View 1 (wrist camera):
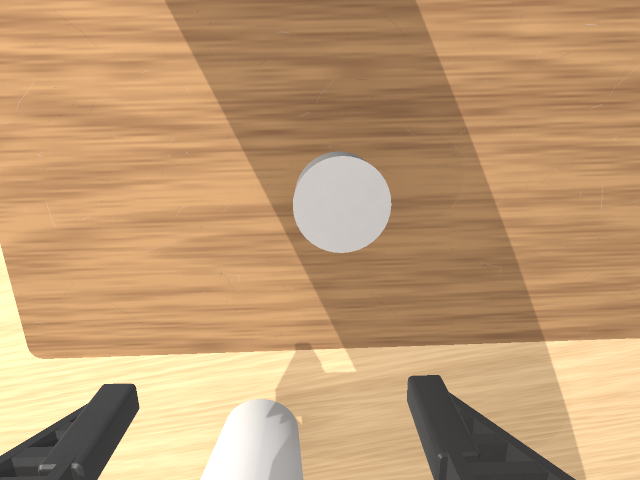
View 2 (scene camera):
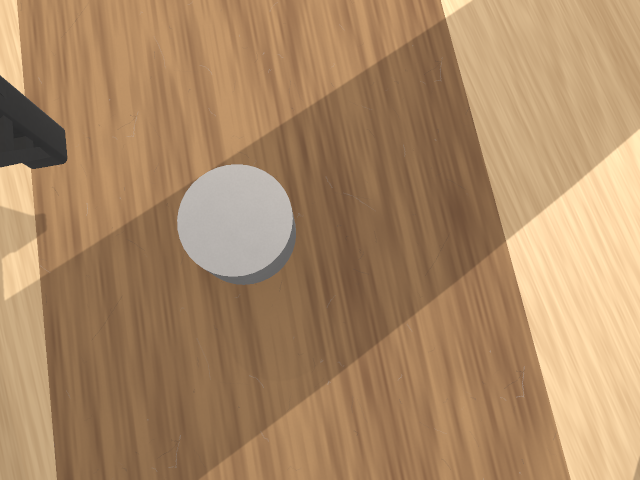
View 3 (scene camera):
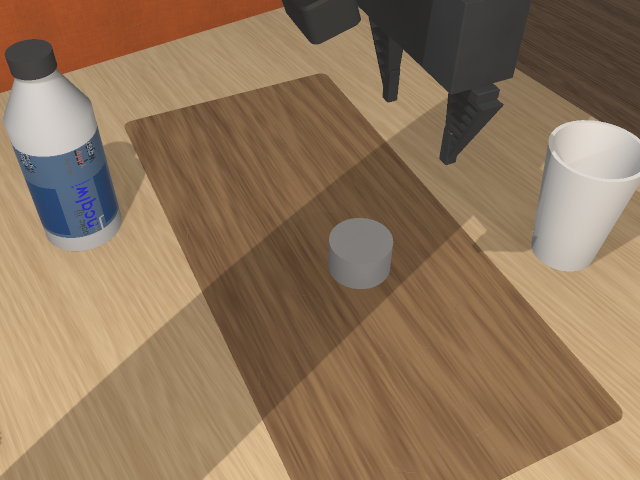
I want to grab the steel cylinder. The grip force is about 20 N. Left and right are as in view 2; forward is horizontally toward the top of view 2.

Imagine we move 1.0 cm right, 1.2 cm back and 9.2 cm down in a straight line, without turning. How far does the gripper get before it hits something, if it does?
All the way
